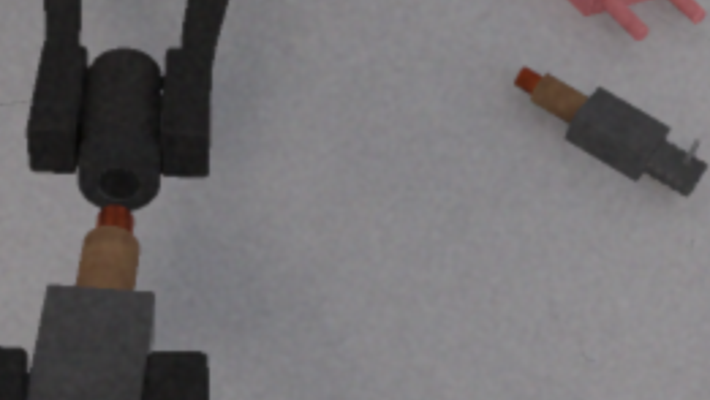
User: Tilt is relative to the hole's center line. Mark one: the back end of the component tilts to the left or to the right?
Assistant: left
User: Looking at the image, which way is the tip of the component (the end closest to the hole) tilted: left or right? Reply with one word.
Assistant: right
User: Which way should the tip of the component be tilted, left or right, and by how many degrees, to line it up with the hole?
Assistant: Left, 4 degrees
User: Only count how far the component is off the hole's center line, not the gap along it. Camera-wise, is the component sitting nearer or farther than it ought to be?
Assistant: nearer
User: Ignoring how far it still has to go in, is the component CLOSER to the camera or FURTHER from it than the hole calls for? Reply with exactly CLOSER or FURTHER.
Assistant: CLOSER
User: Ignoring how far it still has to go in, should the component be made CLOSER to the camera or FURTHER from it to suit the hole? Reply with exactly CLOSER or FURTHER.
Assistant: FURTHER
